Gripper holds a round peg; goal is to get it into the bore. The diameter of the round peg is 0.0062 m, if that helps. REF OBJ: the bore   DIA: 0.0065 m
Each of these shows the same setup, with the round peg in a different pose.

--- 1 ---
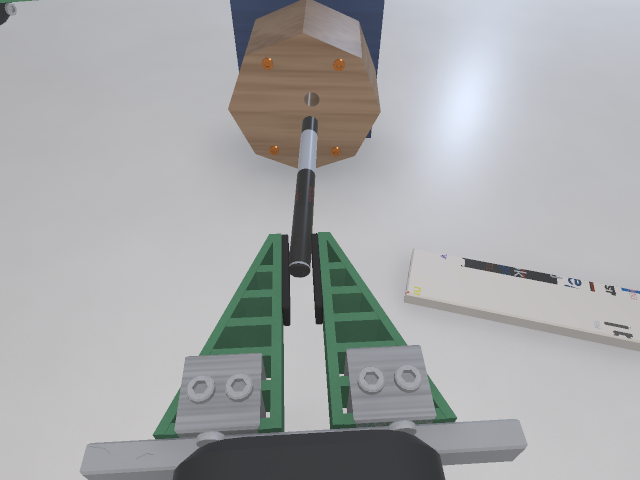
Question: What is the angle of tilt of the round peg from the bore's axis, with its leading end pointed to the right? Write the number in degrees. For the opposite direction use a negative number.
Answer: 0
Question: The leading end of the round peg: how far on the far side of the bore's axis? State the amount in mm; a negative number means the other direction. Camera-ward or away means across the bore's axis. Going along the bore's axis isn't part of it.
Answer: 0.0
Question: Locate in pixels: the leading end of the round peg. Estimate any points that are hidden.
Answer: (310, 122)
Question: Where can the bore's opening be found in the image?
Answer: (311, 99)
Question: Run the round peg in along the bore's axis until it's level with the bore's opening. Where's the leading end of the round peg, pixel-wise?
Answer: (311, 99)
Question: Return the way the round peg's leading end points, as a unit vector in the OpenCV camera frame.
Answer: [0.03, -0.72, 0.69]

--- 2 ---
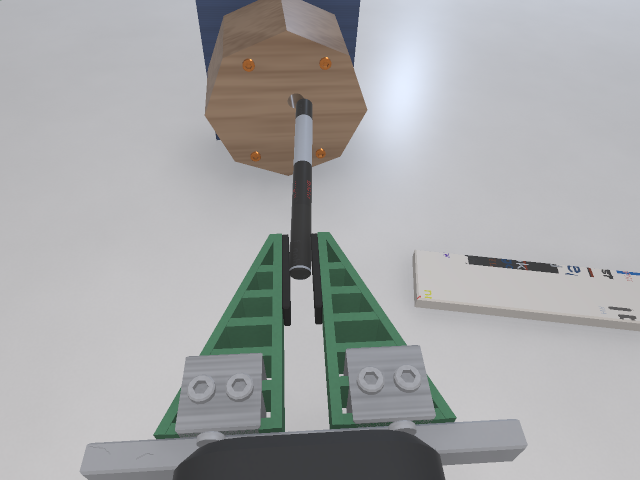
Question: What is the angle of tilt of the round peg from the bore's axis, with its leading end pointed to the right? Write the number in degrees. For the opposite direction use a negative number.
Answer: 8
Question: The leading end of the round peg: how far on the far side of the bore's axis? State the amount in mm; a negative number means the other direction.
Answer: -2.2
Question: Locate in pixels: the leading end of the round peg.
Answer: (304, 104)
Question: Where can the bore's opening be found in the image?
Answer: (295, 101)
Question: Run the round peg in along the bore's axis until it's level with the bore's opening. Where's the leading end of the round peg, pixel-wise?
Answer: (302, 94)
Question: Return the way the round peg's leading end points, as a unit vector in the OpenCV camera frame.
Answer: [0.00, -0.80, 0.59]

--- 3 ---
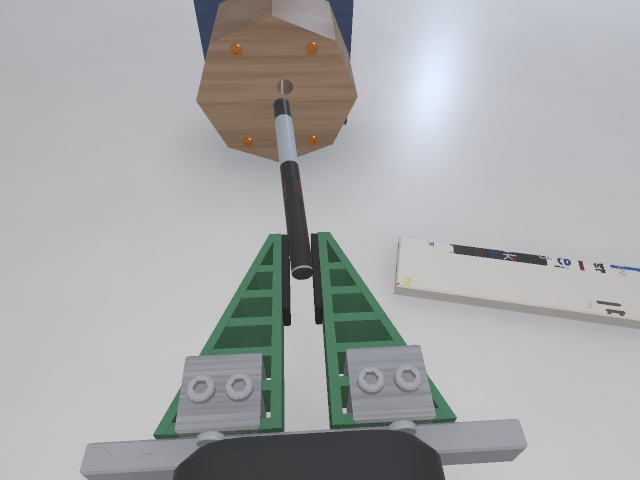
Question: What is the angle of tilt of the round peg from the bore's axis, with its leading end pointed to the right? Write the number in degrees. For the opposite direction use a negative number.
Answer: -4
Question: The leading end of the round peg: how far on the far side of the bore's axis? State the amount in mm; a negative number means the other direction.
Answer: -0.2
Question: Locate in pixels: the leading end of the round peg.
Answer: (281, 104)
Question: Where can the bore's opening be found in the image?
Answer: (284, 87)
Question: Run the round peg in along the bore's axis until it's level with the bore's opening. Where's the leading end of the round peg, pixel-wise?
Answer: (281, 86)
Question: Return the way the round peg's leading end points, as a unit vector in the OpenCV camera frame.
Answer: [-0.13, -0.80, 0.58]

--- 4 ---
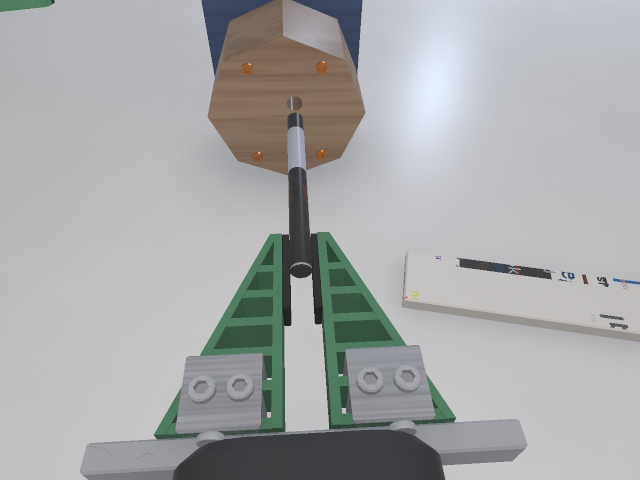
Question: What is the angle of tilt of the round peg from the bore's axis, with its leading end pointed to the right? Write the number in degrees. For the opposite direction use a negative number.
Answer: 0
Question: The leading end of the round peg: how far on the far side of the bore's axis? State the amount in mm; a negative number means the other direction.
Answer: 0.0
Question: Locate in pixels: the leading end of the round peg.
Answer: (295, 118)
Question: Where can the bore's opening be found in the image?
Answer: (294, 103)
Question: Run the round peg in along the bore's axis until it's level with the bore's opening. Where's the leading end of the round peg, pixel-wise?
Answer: (294, 103)
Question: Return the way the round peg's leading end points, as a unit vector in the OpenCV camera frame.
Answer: [-0.06, -0.74, 0.67]

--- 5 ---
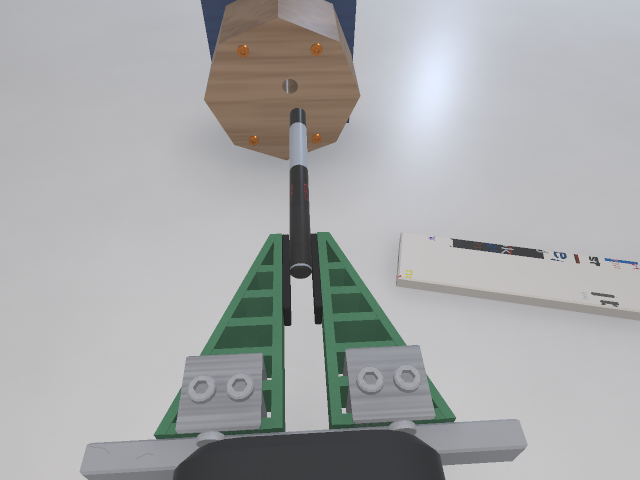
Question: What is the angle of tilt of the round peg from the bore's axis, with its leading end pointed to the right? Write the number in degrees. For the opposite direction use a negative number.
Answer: 1
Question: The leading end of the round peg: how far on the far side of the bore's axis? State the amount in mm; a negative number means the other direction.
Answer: 1.5
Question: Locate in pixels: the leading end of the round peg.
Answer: (297, 114)
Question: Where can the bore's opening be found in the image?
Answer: (290, 86)
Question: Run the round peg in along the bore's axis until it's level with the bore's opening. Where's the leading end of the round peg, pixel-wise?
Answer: (296, 89)
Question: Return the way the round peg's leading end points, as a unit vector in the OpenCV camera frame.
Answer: [-0.04, -0.76, 0.65]

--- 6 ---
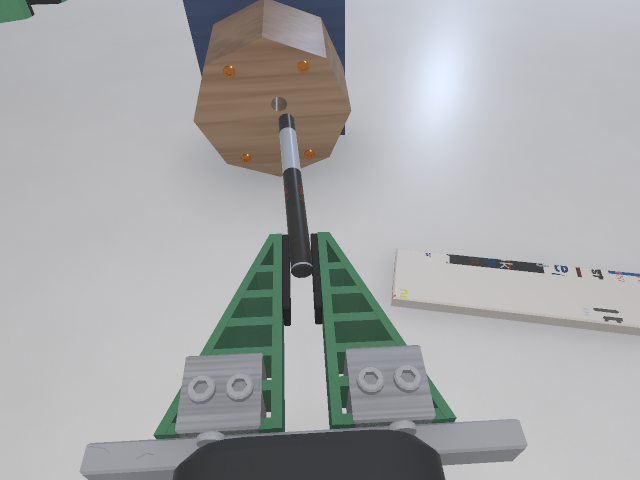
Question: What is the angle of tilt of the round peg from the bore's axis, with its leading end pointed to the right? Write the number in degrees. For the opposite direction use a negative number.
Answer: -3
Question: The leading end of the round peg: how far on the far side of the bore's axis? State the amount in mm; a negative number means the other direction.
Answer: 0.2
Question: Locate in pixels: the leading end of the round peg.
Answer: (286, 119)
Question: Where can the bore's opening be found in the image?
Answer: (279, 104)
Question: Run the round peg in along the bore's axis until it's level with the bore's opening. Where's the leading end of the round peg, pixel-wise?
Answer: (286, 104)
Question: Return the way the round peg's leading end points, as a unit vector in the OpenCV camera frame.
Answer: [-0.11, -0.73, 0.67]

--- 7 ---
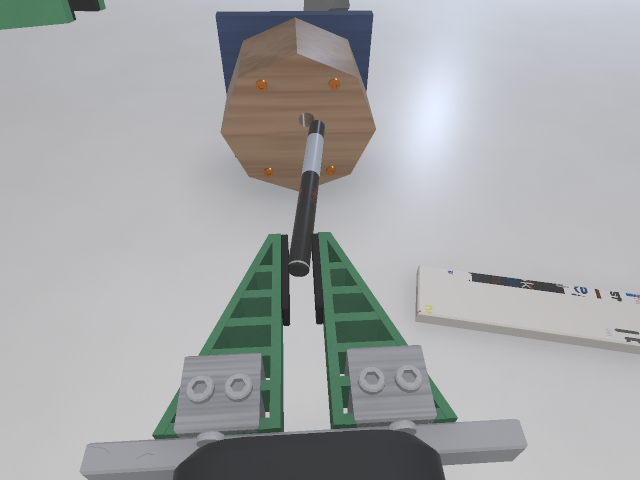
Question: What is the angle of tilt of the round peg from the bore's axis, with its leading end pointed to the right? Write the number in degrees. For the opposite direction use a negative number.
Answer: 7
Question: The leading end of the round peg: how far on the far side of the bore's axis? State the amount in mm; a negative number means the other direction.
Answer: -1.9
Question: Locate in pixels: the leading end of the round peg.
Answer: (317, 126)
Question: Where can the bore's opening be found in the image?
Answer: (306, 119)
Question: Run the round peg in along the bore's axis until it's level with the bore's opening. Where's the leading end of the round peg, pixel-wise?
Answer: (316, 114)
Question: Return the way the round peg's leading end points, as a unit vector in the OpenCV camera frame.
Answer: [0.07, -0.70, 0.71]

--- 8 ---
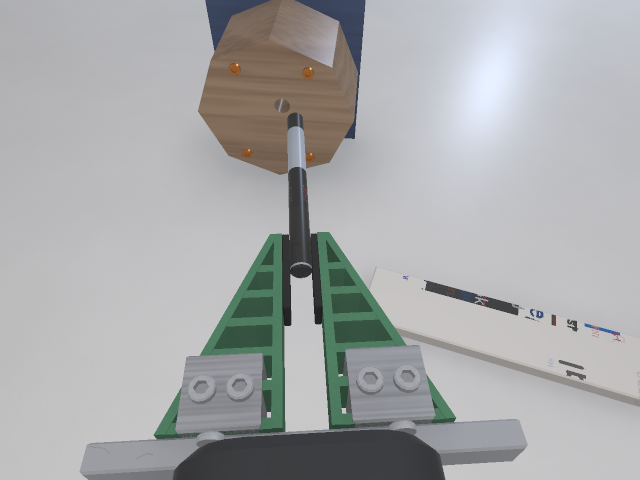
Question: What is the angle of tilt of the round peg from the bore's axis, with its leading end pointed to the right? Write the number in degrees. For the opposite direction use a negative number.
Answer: -8
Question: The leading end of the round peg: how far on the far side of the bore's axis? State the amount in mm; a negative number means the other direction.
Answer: -2.5
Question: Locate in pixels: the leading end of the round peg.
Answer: (295, 118)
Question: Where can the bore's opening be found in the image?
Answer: (282, 105)
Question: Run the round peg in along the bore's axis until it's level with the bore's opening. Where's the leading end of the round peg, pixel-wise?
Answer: (298, 104)
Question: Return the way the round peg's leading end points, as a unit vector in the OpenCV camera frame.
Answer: [-0.06, -0.74, 0.67]
